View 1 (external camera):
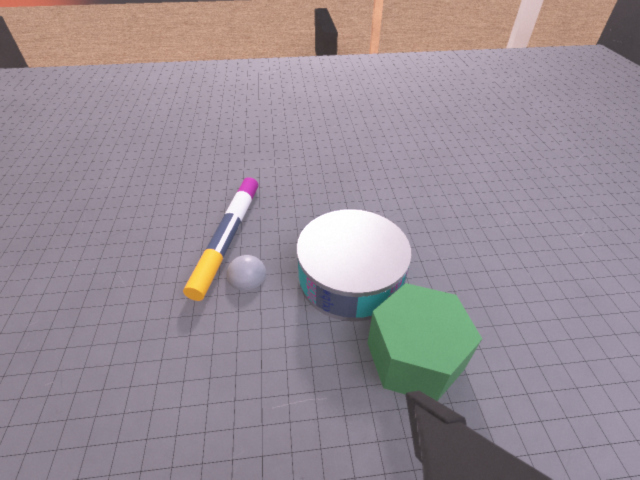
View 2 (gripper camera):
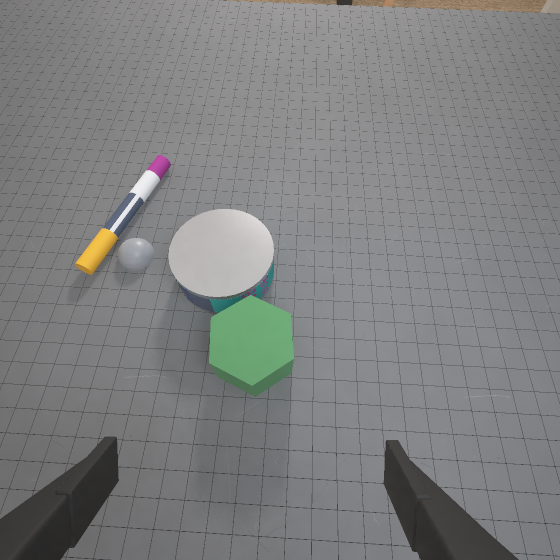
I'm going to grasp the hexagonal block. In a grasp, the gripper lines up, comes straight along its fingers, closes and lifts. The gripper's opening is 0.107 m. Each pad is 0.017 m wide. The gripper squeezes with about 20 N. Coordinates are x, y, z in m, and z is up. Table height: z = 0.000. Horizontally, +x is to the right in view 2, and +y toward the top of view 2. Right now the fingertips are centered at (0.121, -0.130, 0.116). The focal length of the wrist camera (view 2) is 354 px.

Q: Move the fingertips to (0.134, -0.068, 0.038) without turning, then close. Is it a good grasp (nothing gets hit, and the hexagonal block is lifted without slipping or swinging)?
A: No

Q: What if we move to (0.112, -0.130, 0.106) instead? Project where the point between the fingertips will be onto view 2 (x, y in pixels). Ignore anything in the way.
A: (232, 461)

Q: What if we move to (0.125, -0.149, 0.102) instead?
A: (263, 512)

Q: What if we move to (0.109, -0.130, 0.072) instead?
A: (233, 463)

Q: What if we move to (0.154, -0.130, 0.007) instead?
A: (311, 465)

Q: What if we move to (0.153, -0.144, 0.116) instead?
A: (333, 500)

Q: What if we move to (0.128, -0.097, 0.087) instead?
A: (272, 390)

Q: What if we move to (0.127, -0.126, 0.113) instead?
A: (267, 449)

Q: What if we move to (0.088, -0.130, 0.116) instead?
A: (170, 460)
